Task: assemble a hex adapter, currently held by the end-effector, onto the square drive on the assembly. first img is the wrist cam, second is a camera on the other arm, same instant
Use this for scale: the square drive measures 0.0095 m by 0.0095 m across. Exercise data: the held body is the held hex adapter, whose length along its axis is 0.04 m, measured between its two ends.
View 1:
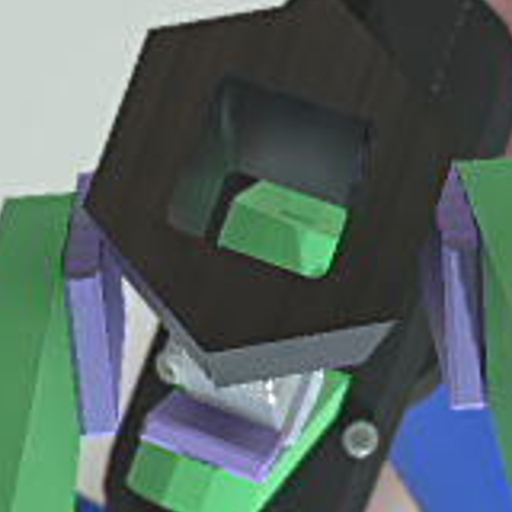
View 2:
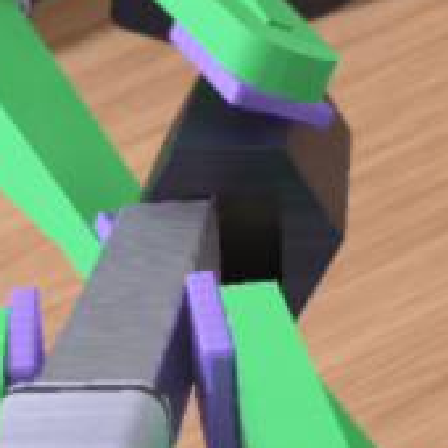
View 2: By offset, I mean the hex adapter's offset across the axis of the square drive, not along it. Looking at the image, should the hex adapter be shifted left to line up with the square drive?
Yes

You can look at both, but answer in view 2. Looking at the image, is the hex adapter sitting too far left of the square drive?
No

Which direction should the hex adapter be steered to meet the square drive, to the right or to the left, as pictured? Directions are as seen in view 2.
It should be steered to the left.

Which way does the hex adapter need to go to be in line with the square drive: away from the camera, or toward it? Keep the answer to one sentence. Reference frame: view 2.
It needs to go away from the camera.
